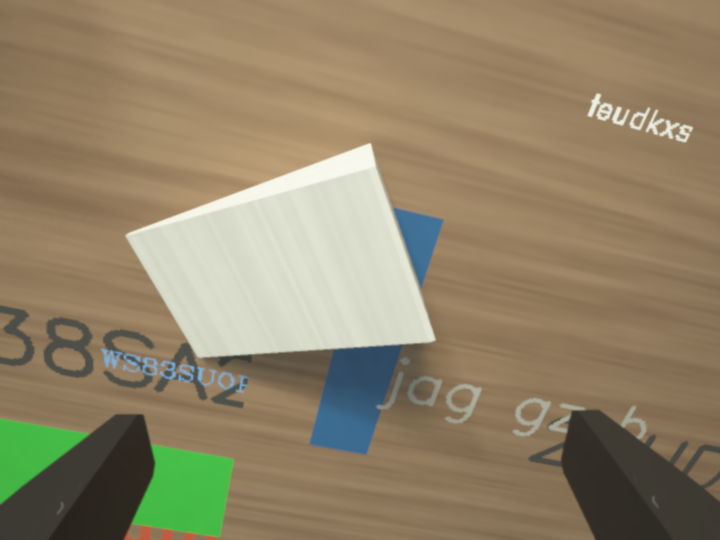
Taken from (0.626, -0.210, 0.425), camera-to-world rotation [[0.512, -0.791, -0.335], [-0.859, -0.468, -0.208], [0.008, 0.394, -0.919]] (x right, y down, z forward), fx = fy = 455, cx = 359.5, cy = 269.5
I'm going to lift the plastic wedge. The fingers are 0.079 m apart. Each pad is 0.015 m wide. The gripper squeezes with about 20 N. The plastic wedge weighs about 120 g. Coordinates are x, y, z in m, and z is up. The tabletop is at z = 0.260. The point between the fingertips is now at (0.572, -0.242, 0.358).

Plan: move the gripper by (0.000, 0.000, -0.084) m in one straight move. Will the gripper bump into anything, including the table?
Yes.

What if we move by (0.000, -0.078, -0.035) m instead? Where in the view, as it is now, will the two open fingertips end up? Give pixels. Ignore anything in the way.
(451, 455) and (717, 452)
